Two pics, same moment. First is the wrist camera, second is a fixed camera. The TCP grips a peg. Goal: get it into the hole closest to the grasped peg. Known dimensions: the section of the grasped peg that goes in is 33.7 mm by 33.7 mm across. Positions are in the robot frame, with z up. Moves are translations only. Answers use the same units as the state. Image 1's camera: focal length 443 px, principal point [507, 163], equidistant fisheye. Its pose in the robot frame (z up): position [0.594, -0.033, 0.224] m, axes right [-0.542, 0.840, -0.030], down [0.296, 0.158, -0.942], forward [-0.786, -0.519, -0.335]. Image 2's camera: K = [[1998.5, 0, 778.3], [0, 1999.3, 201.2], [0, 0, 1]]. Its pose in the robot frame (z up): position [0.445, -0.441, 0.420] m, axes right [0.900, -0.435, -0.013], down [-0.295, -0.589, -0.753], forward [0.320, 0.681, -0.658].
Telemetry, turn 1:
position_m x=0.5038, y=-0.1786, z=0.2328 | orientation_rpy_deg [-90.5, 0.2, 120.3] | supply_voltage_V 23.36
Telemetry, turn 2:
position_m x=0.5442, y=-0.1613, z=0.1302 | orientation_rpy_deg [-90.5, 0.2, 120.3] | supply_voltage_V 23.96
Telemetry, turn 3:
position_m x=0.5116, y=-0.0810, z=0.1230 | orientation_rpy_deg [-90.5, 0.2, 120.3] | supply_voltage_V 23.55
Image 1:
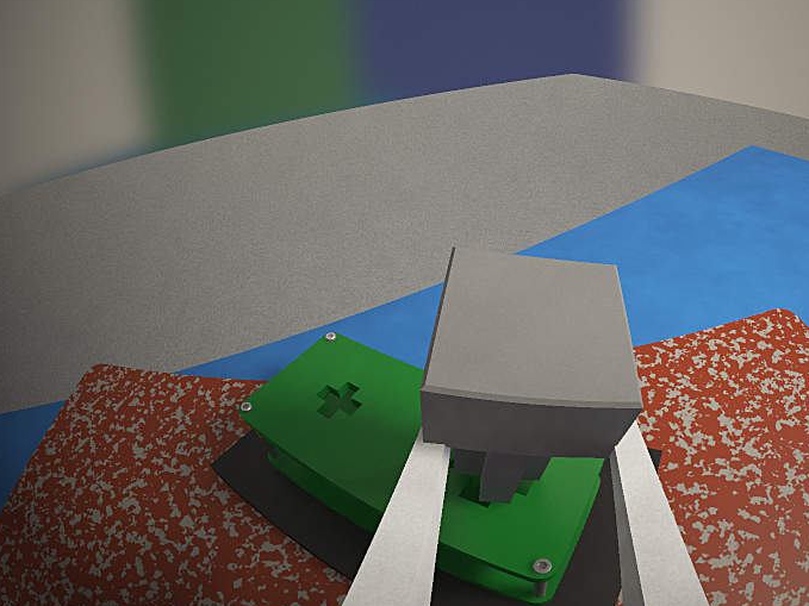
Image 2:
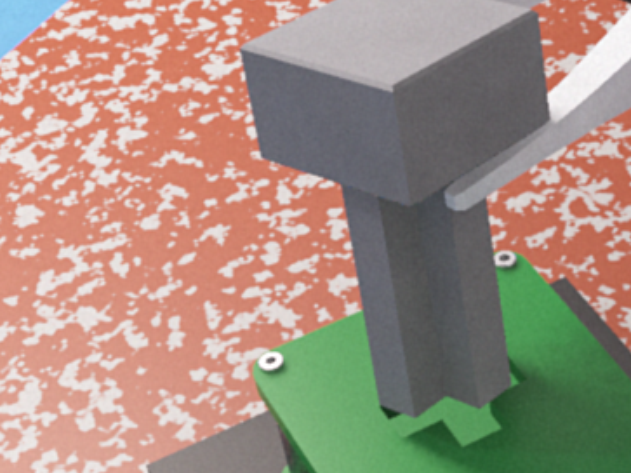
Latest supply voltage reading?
23.55 V
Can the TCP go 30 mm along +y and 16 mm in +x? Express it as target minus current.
x=0.0160, y=0.0300, z=0.0000
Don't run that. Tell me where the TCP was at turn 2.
x=0.5442, y=-0.1613, z=0.1302
